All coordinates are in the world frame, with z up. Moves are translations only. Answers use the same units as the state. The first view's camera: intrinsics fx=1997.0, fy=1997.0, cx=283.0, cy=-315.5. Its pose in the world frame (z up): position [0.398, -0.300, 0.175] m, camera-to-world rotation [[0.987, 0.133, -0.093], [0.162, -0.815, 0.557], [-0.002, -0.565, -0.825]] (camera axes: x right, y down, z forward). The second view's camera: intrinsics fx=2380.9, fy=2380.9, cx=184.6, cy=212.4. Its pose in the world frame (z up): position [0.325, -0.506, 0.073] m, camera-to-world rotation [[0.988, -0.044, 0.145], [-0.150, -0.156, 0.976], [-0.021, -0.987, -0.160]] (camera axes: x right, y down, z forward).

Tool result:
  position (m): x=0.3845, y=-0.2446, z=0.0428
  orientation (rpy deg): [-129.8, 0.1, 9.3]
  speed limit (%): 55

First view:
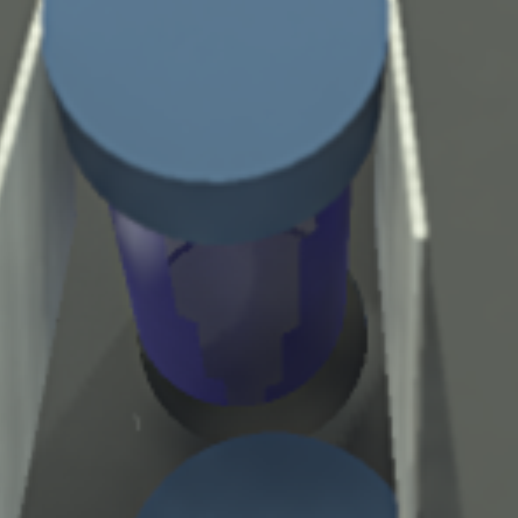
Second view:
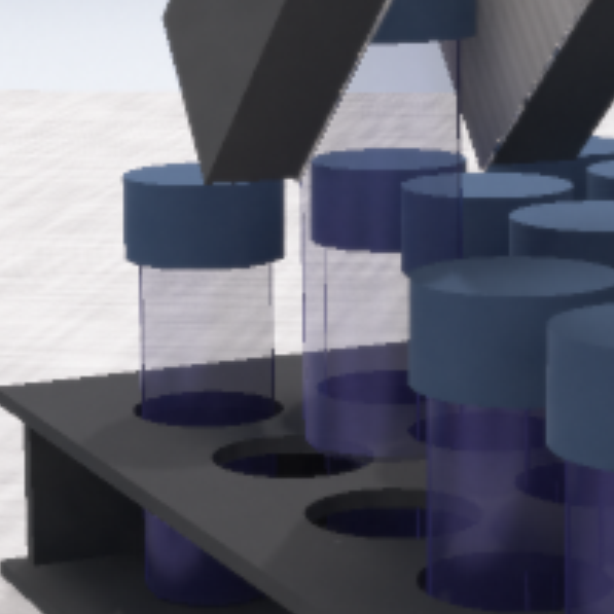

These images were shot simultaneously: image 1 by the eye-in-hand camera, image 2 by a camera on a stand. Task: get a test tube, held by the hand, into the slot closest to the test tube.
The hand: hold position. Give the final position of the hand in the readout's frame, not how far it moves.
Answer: x=0.3845, y=-0.2446, z=0.0428
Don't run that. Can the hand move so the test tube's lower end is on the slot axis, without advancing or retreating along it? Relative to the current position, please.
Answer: x=0.0010, y=0.0001, z=0.0000
